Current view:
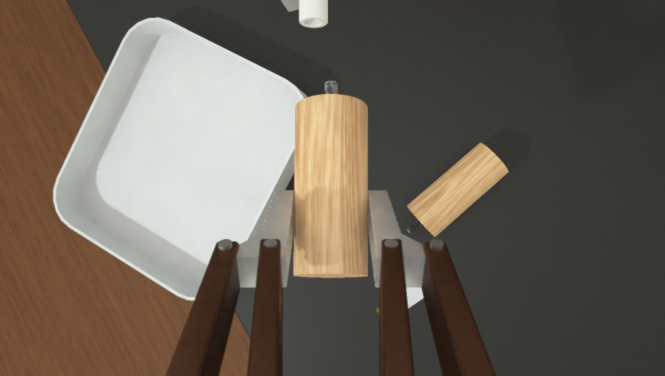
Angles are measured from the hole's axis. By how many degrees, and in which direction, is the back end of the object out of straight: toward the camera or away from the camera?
11°, toward the camera
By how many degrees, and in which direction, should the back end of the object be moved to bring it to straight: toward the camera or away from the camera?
11°, away from the camera
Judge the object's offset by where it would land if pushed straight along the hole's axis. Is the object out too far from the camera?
Yes
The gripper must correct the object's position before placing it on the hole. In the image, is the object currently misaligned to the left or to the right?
To the right
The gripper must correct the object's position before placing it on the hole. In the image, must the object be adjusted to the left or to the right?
To the left
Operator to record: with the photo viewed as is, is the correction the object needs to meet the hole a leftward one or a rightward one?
Leftward
